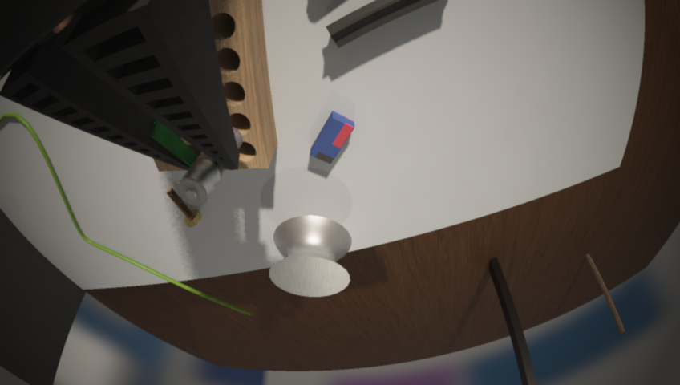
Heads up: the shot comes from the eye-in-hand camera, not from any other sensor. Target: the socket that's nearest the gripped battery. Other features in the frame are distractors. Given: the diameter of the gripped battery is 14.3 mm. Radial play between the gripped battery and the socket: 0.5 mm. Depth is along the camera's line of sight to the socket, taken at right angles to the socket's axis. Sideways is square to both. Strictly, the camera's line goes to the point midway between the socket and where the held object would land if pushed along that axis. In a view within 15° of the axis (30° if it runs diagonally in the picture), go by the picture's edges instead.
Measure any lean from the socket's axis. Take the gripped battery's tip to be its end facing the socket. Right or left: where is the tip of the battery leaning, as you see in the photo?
right
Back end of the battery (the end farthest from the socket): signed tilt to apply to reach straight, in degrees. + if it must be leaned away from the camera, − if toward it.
4°
